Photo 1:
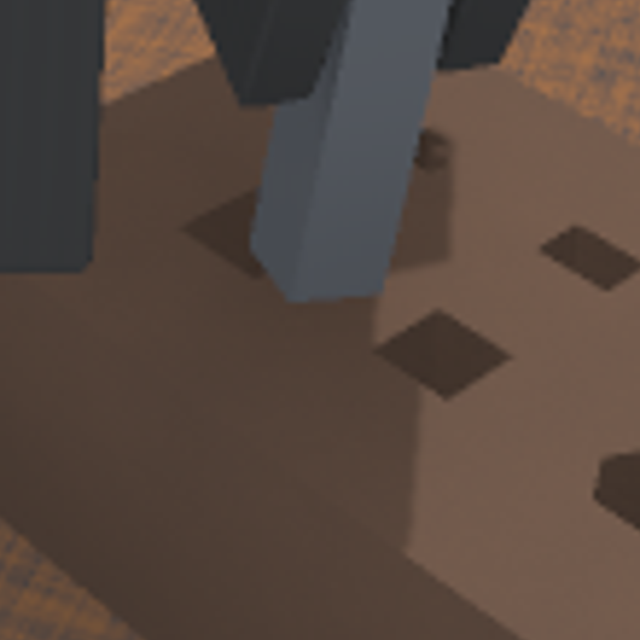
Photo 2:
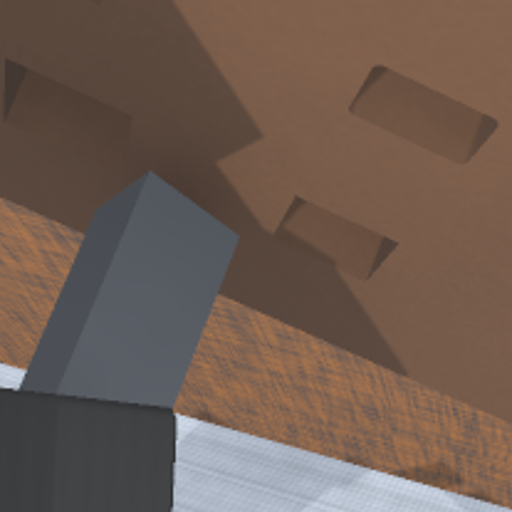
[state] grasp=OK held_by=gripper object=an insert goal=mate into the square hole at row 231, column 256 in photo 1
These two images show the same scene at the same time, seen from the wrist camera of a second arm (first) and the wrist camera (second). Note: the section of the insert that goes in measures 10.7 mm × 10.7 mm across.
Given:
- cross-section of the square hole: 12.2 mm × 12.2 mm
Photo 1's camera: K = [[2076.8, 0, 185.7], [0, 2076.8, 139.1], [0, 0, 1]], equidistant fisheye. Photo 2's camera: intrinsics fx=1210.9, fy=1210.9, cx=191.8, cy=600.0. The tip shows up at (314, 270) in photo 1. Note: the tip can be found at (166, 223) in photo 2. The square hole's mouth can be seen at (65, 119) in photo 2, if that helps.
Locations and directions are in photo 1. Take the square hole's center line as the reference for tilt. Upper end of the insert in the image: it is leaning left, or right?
right

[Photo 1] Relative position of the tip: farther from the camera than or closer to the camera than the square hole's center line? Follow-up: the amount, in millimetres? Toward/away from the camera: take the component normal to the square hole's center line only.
closer, 10.9 mm

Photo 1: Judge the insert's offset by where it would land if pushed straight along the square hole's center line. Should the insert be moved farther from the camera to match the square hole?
Yes

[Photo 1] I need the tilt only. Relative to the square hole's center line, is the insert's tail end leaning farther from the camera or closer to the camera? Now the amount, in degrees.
farther, 6°

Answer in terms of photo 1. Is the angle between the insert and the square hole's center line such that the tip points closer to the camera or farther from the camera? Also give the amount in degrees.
closer, 6°

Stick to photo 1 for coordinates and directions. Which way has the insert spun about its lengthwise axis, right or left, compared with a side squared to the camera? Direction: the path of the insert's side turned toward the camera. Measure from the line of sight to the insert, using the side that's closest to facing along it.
right

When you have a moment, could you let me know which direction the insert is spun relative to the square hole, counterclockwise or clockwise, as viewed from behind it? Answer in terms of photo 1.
Clockwise

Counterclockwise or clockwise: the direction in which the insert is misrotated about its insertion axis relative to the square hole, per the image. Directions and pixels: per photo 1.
clockwise
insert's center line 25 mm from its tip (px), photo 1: (360, 58)
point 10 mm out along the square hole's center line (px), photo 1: (261, 157)
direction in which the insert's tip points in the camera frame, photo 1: [-0.15, 0.87, 0.47]
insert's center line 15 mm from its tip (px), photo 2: (112, 353)
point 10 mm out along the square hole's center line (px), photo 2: (24, 213)
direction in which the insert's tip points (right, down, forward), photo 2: [0.33, -0.90, 0.28]
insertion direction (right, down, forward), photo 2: [0.36, -0.92, 0.13]
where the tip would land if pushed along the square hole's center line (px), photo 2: (180, 190)
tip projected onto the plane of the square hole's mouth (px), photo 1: (312, 297)

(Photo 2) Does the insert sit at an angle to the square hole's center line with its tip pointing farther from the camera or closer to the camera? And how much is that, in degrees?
farther, 9°

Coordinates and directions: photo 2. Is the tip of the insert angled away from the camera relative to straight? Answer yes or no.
yes
